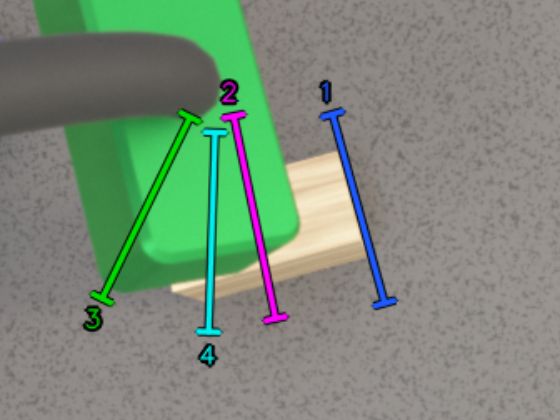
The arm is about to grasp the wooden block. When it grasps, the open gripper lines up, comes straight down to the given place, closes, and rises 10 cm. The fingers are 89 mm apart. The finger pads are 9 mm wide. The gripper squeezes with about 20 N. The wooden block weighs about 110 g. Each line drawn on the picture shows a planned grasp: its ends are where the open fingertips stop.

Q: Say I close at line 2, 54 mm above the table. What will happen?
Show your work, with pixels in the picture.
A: Open fingertips: (233, 116) and (275, 318)
Way in: clear.
The fingers overlap it by 7 mm from their tips.
Width at the pads: 38 mm
Once gripped, the pads press on it head-on.
Weight: about 110 g
Center of mass: (266, 230), 1 mm horizontally from the middle of where it's gripped
The pads can hold that.
Answer: It's held firmly, and lifts cleanly.
